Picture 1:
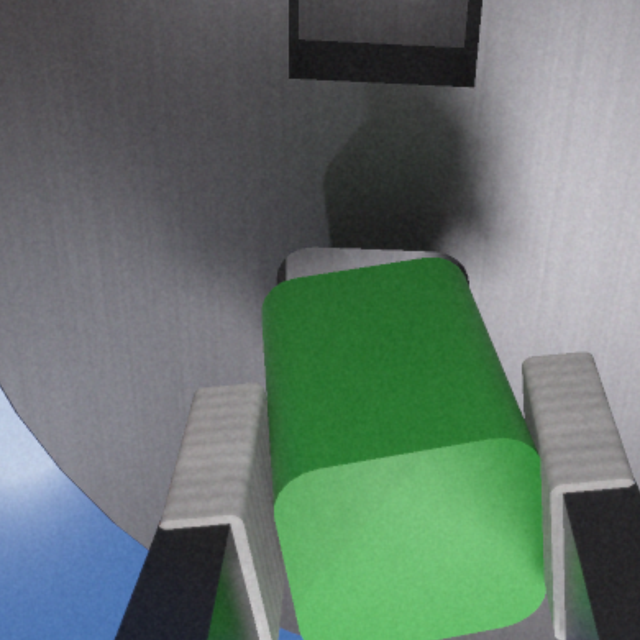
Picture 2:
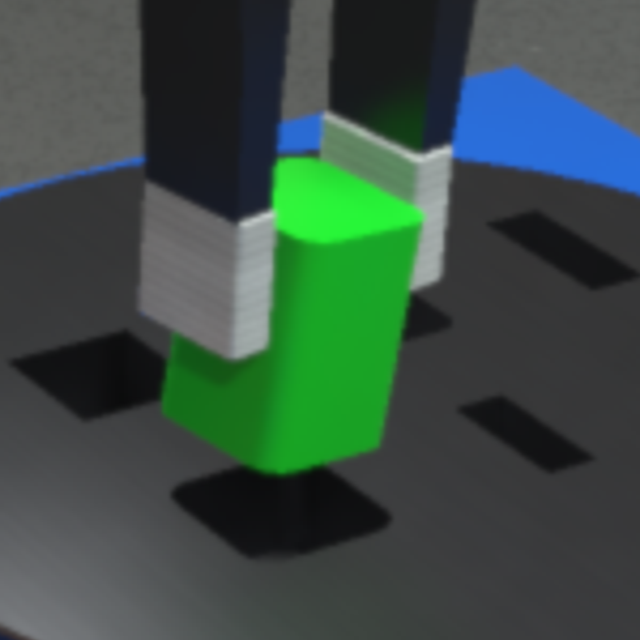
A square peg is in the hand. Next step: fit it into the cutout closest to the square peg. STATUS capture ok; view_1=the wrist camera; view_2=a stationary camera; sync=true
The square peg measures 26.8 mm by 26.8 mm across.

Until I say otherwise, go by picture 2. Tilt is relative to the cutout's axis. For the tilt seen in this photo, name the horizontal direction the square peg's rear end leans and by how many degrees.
Right, 6.1°
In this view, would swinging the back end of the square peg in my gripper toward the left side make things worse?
No
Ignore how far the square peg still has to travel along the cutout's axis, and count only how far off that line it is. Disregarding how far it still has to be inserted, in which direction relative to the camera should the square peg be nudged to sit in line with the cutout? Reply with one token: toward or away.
toward
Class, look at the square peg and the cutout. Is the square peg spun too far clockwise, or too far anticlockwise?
anticlockwise
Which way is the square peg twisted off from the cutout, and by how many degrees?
Counterclockwise, 8.7°
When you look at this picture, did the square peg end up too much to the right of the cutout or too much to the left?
left
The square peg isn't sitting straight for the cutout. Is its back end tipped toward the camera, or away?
Away
